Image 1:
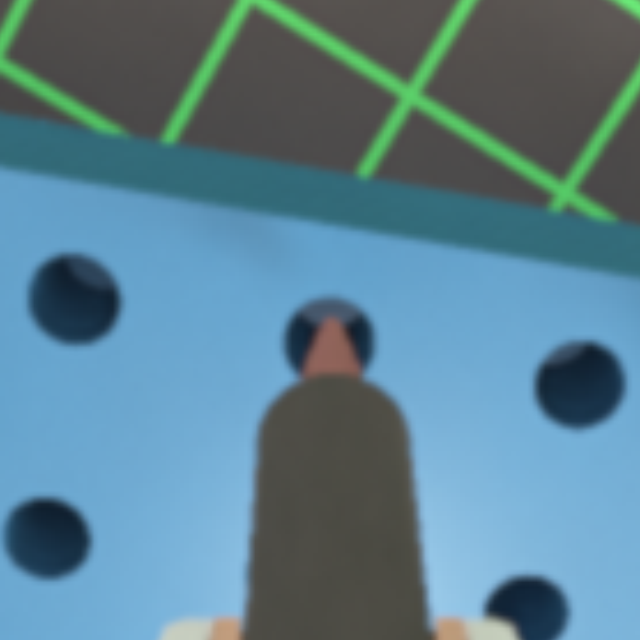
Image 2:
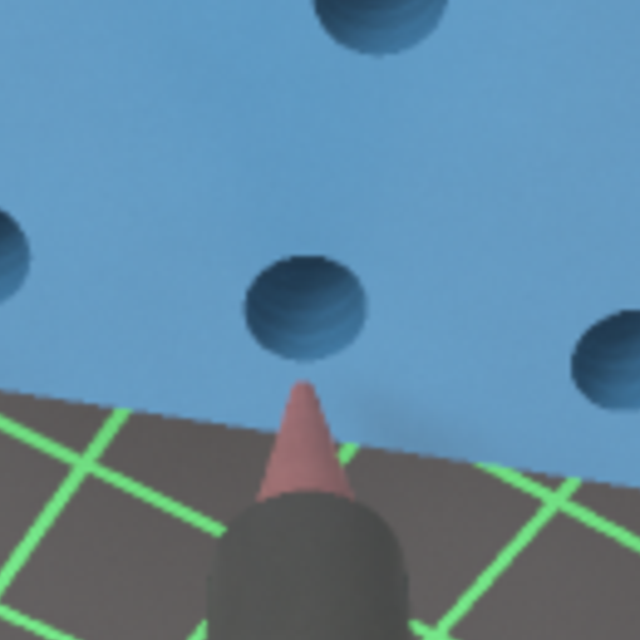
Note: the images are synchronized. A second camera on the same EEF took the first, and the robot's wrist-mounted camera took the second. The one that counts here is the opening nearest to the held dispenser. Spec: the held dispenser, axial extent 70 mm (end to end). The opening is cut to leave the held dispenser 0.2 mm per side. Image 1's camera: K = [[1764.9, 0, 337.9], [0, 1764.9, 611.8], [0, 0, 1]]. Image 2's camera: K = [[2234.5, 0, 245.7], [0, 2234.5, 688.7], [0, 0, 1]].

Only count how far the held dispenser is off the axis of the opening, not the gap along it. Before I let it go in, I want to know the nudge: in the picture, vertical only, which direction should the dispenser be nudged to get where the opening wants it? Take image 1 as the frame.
Down

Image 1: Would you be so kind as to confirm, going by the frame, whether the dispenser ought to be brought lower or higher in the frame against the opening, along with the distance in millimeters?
Lower, 3 mm

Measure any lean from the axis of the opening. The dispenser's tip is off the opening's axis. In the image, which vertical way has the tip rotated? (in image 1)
Up

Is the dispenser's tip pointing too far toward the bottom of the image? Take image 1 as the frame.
No

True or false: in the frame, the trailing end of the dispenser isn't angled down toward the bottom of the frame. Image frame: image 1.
False
